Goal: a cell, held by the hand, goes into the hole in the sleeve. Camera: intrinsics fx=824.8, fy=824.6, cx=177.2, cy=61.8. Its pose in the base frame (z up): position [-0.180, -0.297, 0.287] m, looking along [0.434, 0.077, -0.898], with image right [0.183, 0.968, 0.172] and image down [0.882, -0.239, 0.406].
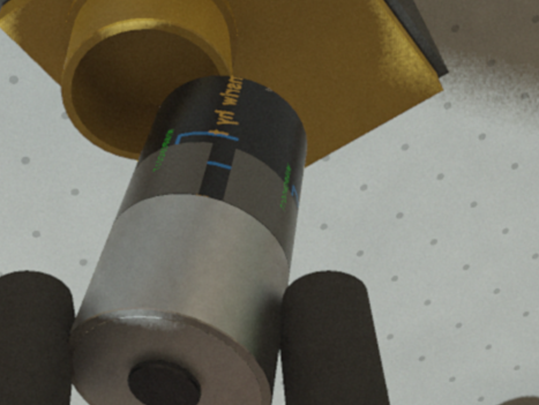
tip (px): (229, 138)
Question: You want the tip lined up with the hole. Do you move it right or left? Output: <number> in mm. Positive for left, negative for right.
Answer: 18.1
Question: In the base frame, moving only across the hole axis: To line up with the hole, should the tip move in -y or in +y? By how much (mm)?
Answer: 17.2 mm -y
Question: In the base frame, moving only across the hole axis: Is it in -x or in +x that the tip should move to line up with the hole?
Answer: -x
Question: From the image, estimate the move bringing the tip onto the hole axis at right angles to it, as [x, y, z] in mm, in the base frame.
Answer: [-5.1, -17.2, -3.0]
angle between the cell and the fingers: 14°
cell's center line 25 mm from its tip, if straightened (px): (235, 220)
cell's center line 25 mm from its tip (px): (208, 219)
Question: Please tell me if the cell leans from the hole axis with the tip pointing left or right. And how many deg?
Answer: 12° right
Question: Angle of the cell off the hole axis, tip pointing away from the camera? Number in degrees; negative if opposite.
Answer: -1
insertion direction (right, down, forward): [0.01, -0.54, 0.84]
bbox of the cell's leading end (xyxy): [154, 74, 306, 196]
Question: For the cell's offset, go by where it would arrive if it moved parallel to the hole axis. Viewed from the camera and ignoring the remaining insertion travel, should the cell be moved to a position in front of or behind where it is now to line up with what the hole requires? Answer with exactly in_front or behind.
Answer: in_front
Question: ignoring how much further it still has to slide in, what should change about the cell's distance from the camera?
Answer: make it closer
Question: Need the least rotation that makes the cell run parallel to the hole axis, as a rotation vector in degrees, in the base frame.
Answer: [-12, 1, 1]
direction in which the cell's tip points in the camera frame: [0.21, -0.54, 0.81]
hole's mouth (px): (147, 94)
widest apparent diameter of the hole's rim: 152 px
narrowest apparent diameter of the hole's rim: 125 px
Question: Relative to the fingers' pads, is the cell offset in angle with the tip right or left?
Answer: right
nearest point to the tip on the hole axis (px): (144, 131)
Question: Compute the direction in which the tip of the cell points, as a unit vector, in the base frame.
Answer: [-0.09, 0.40, -0.91]
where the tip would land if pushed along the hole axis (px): (226, 101)
